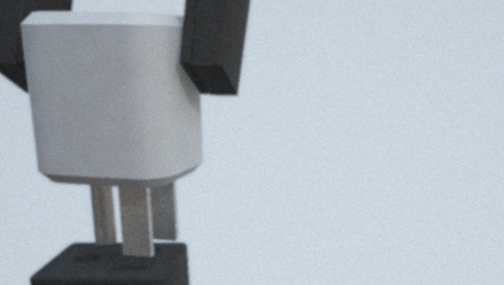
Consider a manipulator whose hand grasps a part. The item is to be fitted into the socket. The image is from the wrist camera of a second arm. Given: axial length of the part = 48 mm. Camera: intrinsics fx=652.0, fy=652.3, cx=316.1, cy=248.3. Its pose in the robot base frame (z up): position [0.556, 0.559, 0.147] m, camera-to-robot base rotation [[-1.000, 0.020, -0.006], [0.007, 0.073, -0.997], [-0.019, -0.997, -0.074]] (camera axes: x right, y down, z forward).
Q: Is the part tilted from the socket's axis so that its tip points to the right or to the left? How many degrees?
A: 0.6° left
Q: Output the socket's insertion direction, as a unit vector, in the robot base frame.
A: [0.02, -0.23, -0.97]
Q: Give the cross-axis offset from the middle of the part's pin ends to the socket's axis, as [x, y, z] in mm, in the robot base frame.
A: [3.8, 0.3, 0.0]
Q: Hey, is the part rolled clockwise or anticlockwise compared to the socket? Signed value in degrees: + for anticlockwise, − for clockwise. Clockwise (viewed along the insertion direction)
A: -12.1
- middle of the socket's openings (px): [114, 258]
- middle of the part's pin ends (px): [130, 246]
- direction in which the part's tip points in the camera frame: [-0.01, 0.95, 0.30]
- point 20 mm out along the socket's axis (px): [105, 169]
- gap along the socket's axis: 3 mm
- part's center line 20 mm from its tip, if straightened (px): [122, 155]
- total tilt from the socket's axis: 0.6°
